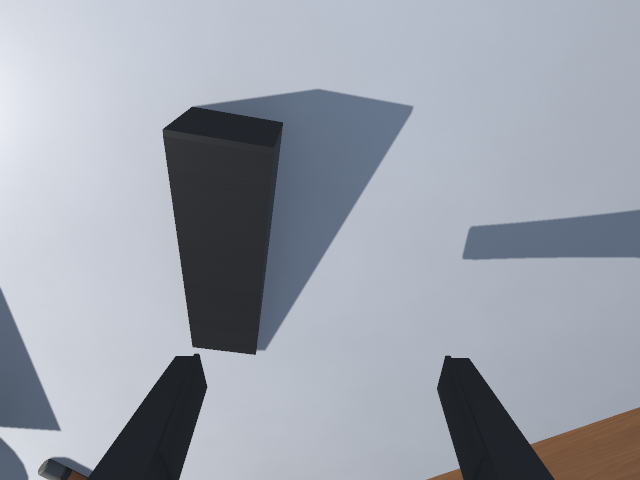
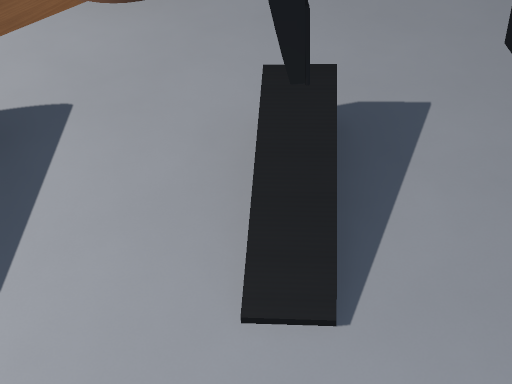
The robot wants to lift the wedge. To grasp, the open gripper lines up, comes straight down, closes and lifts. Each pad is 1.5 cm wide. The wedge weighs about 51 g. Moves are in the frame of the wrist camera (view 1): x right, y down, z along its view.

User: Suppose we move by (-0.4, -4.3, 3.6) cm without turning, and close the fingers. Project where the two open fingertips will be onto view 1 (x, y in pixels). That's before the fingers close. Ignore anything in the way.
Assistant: (221, 228) and (400, 229)

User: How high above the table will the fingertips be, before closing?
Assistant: 0.7 cm

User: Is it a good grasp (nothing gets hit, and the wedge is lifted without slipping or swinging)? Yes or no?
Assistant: No

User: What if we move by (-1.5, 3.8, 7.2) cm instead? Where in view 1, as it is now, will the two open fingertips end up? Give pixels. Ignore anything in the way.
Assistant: (218, 396) and (361, 398)
